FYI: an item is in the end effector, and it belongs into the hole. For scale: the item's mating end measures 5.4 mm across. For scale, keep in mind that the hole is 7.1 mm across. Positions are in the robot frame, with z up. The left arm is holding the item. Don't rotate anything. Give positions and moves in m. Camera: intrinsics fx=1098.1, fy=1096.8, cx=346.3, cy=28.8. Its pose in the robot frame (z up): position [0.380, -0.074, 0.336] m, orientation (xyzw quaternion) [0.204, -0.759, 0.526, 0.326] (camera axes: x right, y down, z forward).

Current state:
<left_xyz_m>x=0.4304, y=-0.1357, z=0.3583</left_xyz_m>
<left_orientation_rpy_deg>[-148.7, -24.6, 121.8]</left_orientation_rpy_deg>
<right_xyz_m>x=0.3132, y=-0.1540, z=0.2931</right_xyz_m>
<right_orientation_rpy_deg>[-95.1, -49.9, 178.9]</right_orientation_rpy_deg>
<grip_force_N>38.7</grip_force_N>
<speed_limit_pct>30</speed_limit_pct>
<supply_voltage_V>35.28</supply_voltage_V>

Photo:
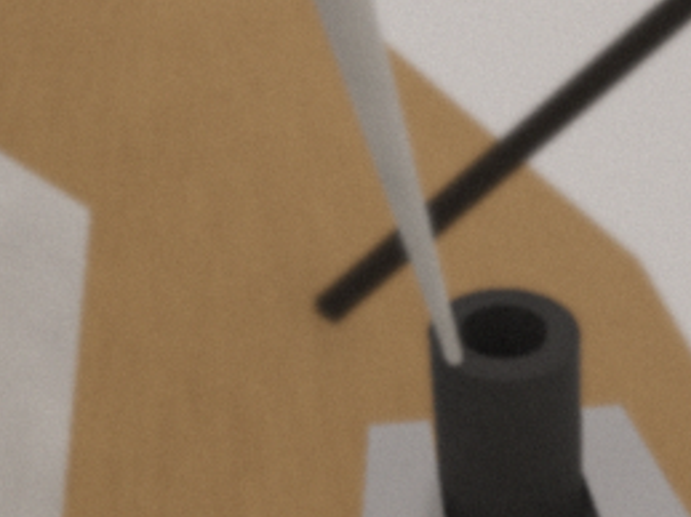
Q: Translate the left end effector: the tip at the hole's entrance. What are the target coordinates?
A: x=0.4271, y=-0.1395, z=0.3611

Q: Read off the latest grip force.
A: 38.7 N
